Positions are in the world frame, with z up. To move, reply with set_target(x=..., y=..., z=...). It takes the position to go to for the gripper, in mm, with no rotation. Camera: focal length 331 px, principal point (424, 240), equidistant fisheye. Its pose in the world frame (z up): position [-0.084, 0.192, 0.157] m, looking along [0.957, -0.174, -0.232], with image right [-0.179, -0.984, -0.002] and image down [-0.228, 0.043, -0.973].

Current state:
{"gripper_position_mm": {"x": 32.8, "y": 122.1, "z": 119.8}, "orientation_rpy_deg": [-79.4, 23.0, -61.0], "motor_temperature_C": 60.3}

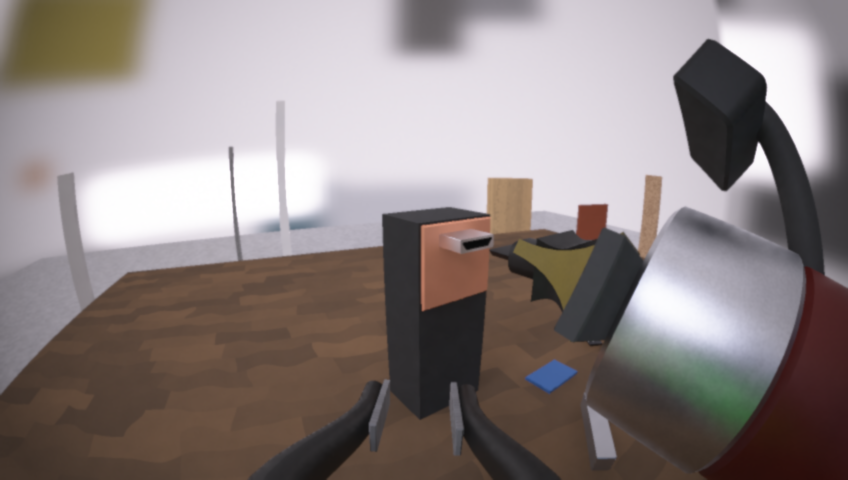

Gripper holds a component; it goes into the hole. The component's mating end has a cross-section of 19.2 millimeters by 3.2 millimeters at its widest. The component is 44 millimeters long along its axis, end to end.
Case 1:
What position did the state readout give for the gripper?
{"x": 32.8, "y": 122.1, "z": 119.8}
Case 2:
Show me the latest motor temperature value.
60.3 C
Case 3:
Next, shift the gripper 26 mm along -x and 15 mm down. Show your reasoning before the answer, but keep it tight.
Now at {"x": 32.8, "y": 122.1, "z": 119.8}
Move by {"x": -26.0, "y": 0.0, "z": -15.0}
x: 32.8 - 26.0 = 6.8
y: 122.1 + 0.0 = 122.1
z: 119.8 - 15.0 = 104.8
Answer: set_target(x=6.8, y=122.1, z=104.8)
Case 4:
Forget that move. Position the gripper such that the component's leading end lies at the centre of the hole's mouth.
set_target(x=47.5, y=129.0, z=119.3)
